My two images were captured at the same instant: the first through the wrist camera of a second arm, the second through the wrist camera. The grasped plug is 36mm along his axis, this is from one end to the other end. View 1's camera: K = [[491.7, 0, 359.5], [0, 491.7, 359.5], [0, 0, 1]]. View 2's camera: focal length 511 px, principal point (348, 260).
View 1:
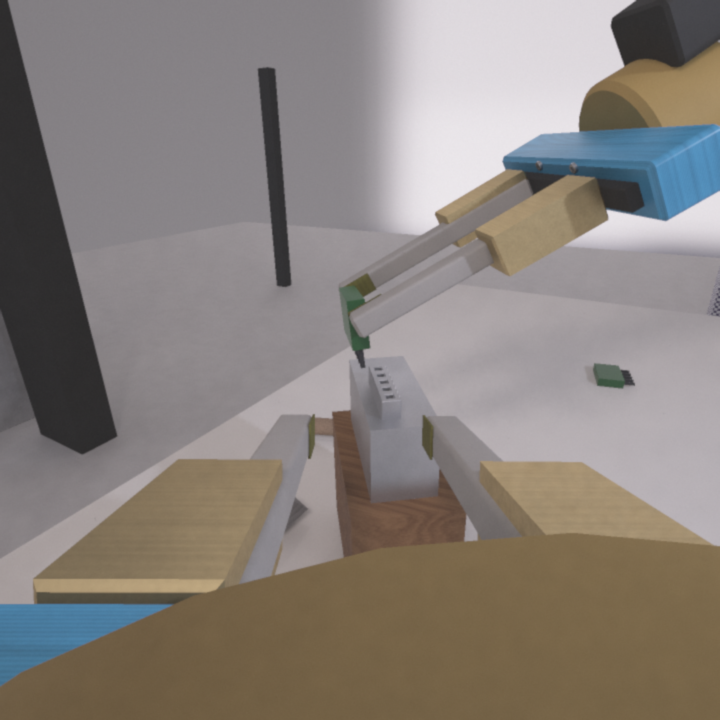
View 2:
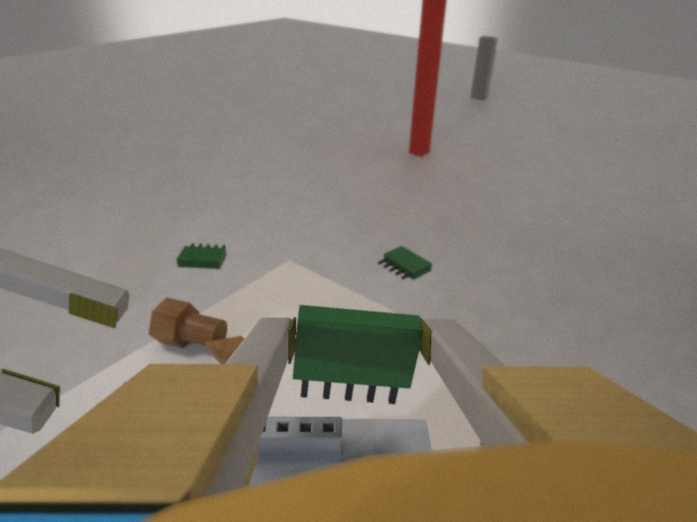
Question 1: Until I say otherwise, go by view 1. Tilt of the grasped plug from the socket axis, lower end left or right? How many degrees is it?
Right, 6 deg
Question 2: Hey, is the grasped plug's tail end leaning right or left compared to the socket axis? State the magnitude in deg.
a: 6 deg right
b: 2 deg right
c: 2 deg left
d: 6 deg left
d
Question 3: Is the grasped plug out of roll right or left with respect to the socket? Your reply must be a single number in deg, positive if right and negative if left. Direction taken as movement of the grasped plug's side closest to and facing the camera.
0
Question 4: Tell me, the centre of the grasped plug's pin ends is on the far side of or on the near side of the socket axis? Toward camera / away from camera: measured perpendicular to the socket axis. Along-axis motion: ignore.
Far side
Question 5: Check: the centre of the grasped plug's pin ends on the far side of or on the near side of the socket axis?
Far side
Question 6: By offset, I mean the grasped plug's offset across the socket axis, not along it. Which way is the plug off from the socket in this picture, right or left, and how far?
Left, 12.7 mm
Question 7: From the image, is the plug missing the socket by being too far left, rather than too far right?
Yes
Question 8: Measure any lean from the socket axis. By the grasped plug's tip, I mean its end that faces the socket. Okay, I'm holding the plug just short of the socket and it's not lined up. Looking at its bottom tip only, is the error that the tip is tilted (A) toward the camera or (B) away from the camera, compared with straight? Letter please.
A
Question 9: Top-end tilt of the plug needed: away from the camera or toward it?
The top end needs tilting 5° toward the camera.
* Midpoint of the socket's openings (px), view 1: (383, 381)
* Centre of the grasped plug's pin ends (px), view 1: (358, 358)
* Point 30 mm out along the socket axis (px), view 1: (383, 325)
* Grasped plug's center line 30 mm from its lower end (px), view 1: (352, 303)
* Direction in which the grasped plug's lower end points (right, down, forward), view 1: [0.12, 0.94, 0.32]
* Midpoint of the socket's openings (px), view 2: (282, 426)
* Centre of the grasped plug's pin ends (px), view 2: (348, 398)
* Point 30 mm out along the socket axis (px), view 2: (278, 364)
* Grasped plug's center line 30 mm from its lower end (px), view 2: (358, 331)
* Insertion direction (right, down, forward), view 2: [-0.02, 0.84, 0.55]
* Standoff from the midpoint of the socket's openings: 3.9 mm
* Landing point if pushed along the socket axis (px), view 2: (347, 405)
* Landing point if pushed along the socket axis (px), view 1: (359, 364)
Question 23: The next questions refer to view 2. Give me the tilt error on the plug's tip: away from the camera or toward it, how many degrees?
Toward the camera, 5°
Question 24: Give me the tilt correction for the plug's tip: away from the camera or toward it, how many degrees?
Away from the camera, 5°
